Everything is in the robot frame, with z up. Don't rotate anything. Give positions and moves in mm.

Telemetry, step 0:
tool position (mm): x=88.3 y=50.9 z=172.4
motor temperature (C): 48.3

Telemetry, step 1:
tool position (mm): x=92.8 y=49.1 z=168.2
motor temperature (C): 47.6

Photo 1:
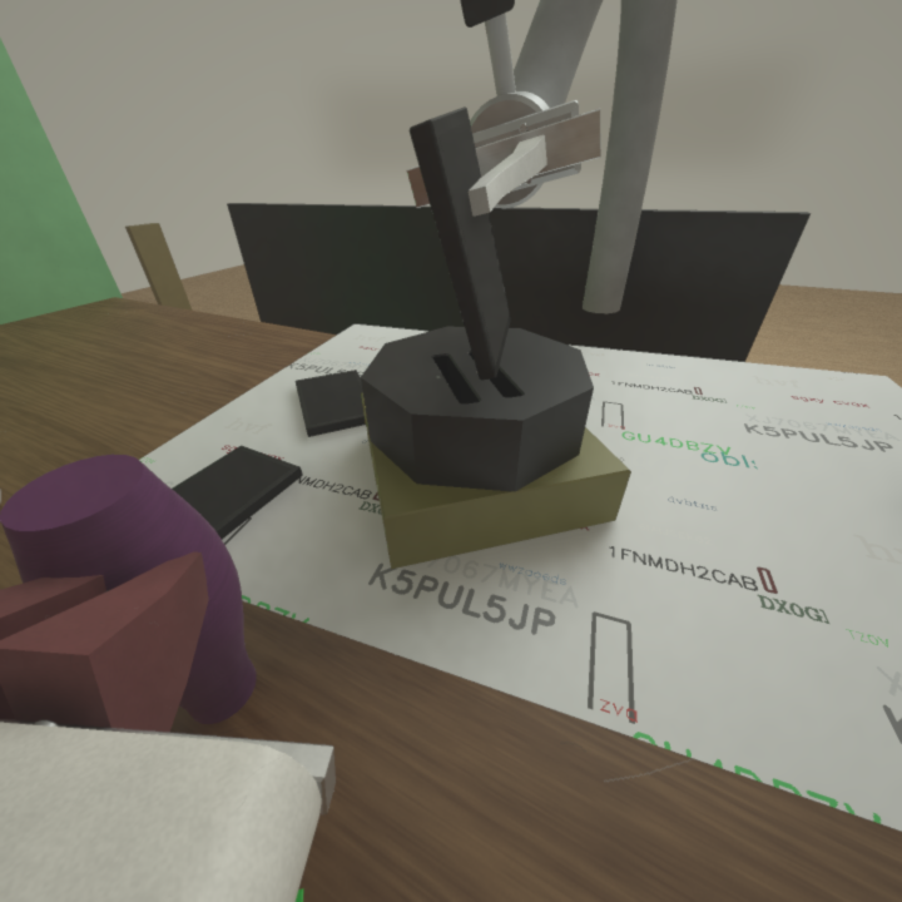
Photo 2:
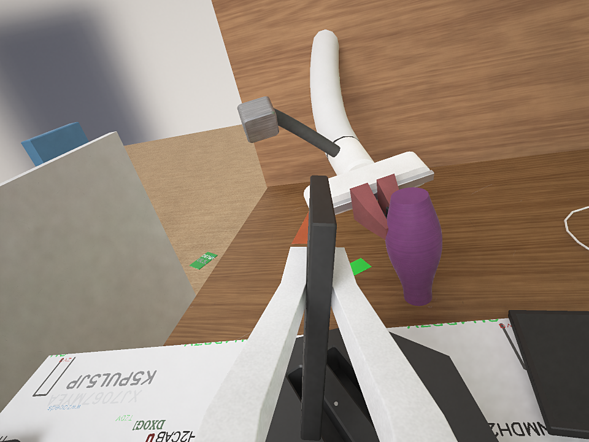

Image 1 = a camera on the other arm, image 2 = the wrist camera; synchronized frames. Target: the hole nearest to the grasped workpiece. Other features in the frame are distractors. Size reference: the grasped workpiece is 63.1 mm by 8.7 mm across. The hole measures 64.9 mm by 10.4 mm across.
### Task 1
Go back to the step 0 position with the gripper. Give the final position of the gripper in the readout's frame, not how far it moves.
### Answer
x=88.3 y=50.9 z=172.4
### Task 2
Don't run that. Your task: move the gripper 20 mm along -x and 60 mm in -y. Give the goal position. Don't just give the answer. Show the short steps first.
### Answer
Now at x=92.8 y=49.1 z=168.2
Move by x=-20.0 y=-60.0 z=0.0
x: 92.8 - 20.0 = 72.8
y: 49.1 - 60.0 = -10.9
z: 168.2 + 0.0 = 168.2
So: x=72.8 y=-10.9 z=168.2
